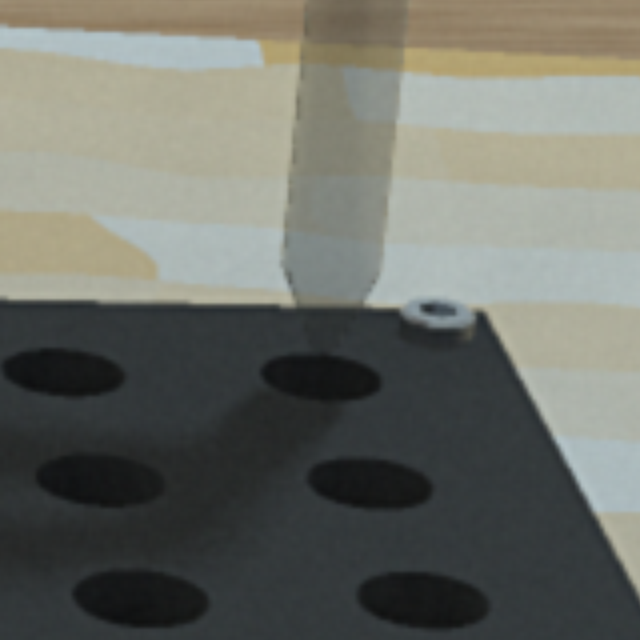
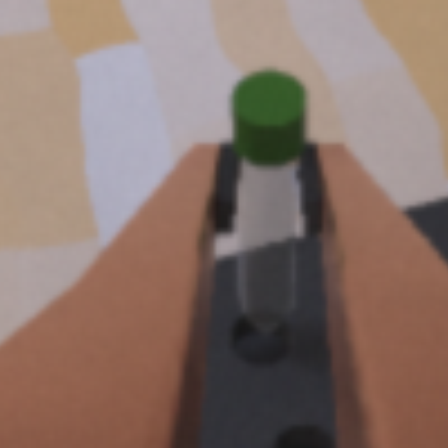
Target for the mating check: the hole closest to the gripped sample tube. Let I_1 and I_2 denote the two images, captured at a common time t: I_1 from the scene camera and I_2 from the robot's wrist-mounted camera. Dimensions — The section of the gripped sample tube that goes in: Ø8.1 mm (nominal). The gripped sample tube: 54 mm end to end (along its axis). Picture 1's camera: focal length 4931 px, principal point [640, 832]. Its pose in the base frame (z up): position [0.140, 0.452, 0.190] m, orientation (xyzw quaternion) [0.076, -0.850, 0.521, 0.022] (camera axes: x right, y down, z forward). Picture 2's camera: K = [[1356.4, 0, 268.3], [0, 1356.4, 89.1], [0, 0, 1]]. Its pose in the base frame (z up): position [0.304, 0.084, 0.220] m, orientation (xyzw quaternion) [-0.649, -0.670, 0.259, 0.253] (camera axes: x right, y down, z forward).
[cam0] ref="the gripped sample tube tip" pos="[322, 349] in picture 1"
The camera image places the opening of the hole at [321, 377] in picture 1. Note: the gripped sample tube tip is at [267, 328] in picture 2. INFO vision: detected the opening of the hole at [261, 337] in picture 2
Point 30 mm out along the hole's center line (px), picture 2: [261, 223]
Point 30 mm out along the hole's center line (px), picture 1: [355, 26]
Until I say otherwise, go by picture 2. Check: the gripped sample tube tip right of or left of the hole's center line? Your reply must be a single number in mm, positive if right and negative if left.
0.9
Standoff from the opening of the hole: 2.8 mm
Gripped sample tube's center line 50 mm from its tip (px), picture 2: [269, 115]
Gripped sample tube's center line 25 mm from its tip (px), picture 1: [352, 56]
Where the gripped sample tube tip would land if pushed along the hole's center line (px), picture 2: [266, 338]
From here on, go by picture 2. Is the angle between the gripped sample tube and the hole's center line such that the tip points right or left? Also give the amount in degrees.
Left, 0.2°
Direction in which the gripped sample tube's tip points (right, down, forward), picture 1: [-0.12, 0.88, 0.46]
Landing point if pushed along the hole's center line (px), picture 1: [319, 381]
